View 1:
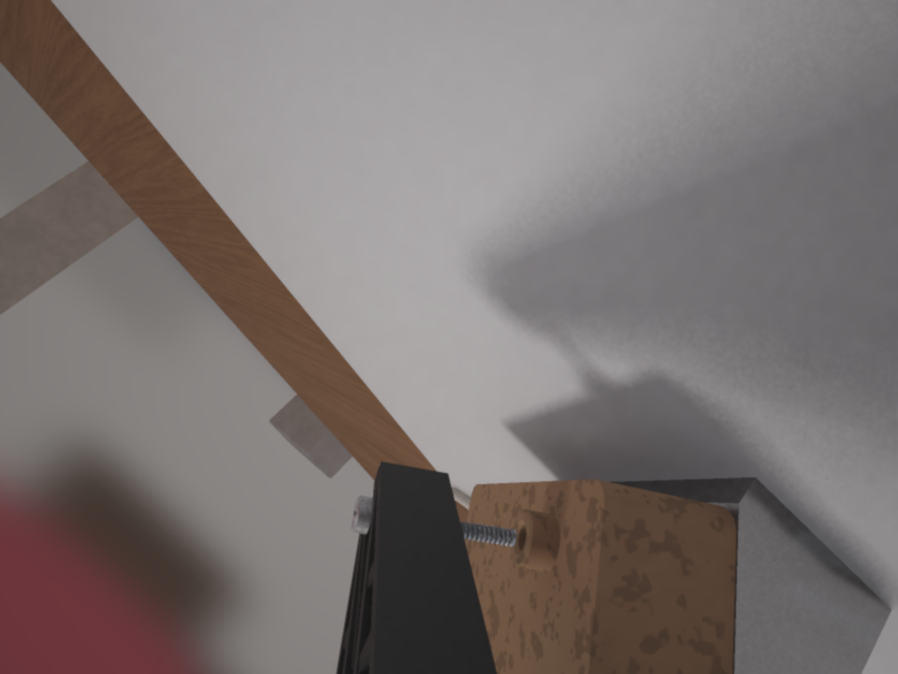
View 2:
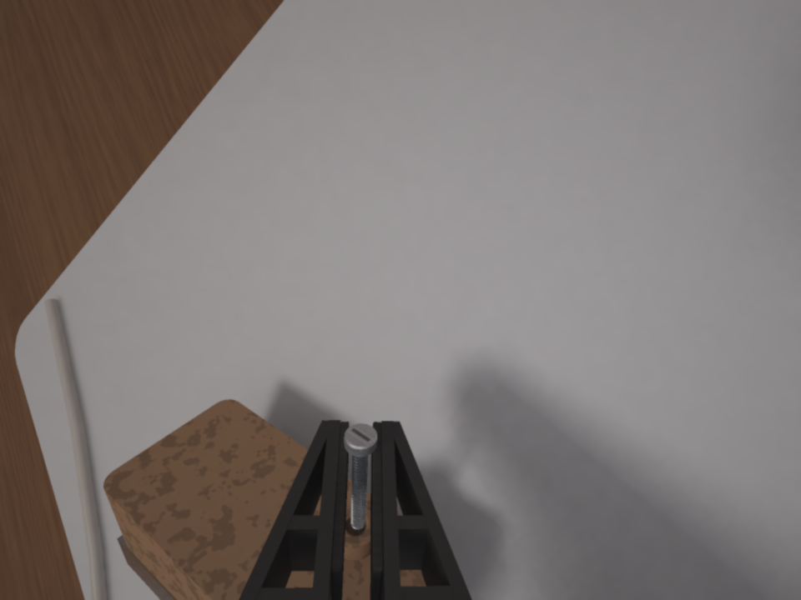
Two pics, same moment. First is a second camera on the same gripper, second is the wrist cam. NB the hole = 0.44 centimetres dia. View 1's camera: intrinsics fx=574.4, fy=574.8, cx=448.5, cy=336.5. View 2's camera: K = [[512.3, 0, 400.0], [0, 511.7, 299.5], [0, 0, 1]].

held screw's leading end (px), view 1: (513, 538)
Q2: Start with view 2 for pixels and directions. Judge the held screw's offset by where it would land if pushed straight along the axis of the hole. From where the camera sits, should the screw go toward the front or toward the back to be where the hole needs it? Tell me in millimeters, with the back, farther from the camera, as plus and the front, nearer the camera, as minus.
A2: +0.8 mm
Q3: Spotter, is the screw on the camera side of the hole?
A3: Yes
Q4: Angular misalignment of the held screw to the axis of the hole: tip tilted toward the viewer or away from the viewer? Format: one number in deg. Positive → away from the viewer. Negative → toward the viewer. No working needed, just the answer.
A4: 2
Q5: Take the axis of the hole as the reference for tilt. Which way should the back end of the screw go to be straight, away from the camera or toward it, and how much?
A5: Away from the camera, 2 degrees.
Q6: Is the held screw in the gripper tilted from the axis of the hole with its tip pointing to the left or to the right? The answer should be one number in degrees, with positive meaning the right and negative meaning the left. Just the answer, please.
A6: 0
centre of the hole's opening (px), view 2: (355, 523)
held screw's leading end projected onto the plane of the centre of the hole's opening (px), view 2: (357, 527)
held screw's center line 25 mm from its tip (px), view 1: (368, 515)
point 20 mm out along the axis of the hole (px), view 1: (406, 516)
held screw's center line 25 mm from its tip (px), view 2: (360, 443)
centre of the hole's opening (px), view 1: (519, 537)
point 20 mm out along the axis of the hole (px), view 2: (356, 459)
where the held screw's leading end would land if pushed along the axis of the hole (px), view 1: (521, 539)
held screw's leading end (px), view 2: (357, 523)
